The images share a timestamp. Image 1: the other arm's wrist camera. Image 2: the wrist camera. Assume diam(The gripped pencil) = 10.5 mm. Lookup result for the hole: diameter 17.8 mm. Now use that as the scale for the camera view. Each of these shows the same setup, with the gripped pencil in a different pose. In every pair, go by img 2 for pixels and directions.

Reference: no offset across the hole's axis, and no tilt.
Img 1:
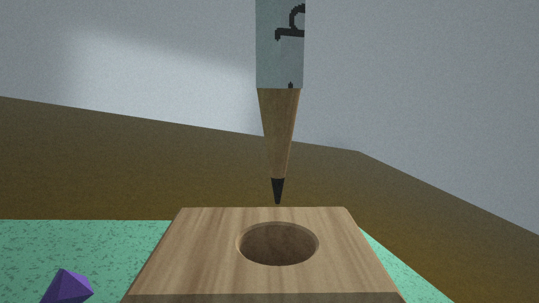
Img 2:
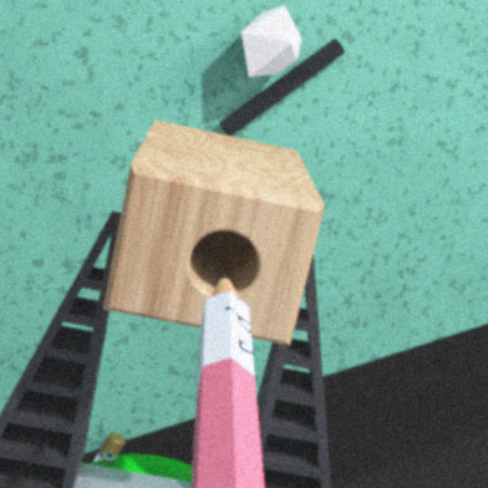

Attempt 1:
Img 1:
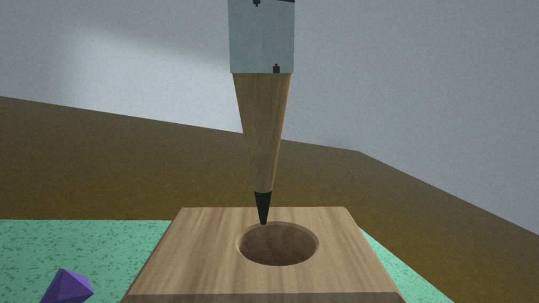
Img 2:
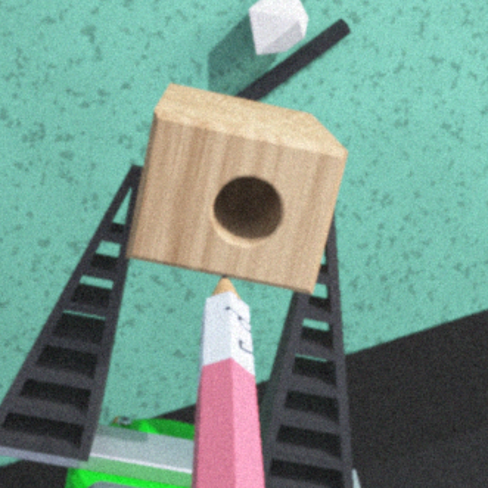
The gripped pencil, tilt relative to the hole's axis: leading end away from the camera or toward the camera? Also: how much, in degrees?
toward, 1 deg
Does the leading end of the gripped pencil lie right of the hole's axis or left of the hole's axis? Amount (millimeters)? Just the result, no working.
left, 7 mm
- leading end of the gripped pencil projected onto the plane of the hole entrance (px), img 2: (223, 262)
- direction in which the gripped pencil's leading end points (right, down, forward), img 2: [-0.03, -0.25, 0.97]
